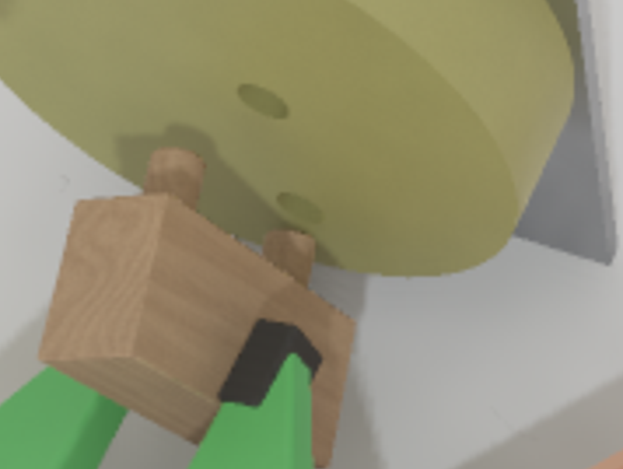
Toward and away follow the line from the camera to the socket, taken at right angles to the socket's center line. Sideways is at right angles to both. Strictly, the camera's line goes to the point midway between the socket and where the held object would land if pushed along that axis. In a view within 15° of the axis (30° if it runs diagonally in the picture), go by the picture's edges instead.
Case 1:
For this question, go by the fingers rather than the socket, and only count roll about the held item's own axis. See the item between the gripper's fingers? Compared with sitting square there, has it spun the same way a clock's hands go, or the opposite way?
It has spun the opposite way to a clock's hands, by 2.6°.
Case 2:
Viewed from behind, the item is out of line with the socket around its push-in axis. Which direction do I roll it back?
Clockwise
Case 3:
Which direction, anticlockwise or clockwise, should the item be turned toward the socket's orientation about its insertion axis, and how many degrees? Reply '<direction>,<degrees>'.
clockwise,20.2
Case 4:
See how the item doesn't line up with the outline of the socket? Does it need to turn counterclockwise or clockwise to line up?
clockwise
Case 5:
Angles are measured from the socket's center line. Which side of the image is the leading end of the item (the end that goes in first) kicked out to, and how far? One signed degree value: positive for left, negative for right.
15.5°
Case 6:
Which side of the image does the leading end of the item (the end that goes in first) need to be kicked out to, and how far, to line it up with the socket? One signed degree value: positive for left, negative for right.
-15.5°
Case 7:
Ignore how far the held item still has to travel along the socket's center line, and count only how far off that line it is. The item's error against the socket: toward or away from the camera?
Away
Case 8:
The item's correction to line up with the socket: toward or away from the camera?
Toward
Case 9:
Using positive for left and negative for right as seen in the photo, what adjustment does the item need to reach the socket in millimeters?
-3 mm
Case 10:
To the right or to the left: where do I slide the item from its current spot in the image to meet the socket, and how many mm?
To the right, 3 mm
